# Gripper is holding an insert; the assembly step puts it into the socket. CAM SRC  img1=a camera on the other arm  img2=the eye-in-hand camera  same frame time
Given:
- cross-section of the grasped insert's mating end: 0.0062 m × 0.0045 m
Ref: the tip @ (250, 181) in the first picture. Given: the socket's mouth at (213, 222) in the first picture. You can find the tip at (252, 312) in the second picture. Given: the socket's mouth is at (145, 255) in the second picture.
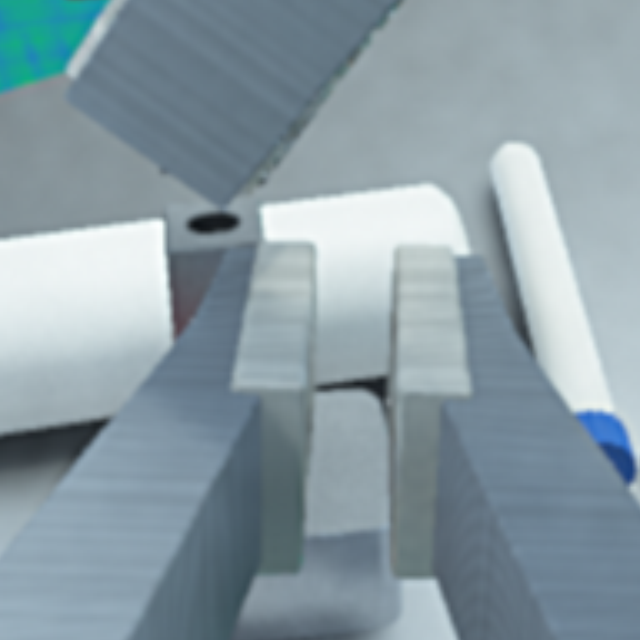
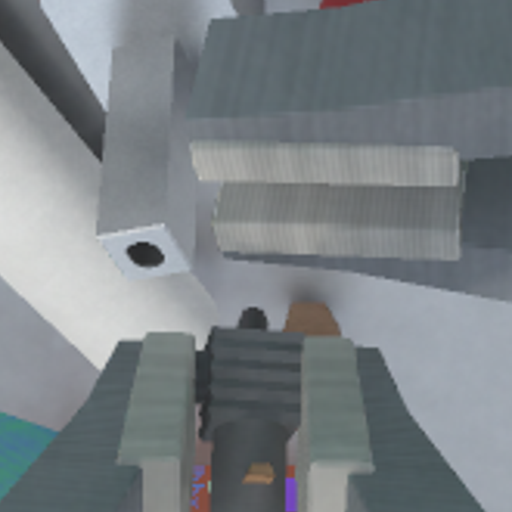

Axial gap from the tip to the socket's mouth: 0.016 m
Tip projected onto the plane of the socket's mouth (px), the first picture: (257, 302)
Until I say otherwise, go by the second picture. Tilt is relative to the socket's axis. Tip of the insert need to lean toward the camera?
No
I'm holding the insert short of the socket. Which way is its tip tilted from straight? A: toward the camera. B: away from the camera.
A
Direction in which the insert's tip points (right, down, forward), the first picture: [0.23, 0.87, 0.43]
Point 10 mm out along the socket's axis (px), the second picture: (142, 309)
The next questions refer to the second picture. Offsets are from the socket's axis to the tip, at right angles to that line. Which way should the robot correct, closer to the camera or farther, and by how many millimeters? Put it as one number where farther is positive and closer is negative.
+11 mm
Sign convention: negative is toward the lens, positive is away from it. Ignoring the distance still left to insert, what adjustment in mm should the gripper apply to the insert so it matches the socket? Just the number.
11
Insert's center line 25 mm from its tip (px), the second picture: (248, 488)
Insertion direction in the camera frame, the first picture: [0.03, 0.87, 0.50]
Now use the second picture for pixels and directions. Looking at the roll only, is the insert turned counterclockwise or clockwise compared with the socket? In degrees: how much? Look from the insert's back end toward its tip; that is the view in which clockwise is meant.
Clockwise, 26°
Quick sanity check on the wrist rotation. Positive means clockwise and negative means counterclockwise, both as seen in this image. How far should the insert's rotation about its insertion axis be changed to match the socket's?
-26°
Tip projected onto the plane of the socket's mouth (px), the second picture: (253, 218)
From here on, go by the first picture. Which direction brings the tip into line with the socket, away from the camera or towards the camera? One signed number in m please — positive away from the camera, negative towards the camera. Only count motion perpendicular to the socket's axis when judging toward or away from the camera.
0.019
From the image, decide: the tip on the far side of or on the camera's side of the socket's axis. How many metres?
Camera's side, 0.019 m
